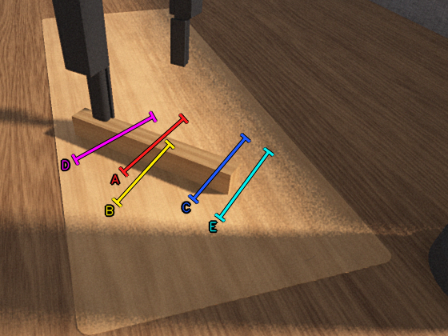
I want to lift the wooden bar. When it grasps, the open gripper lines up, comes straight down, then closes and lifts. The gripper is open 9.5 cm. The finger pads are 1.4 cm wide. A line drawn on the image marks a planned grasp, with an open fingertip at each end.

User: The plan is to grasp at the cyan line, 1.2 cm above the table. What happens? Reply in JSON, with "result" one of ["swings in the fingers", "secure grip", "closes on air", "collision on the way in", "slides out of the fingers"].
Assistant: {"result": "closes on air"}
